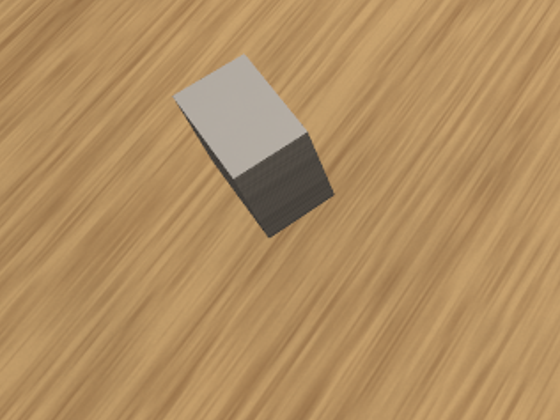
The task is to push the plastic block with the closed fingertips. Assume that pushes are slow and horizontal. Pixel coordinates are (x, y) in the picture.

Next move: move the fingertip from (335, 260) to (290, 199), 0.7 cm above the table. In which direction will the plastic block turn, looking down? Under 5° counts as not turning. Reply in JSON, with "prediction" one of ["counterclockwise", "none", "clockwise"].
{"prediction": "none"}

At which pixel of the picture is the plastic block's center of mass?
(256, 147)

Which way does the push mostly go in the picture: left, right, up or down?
up
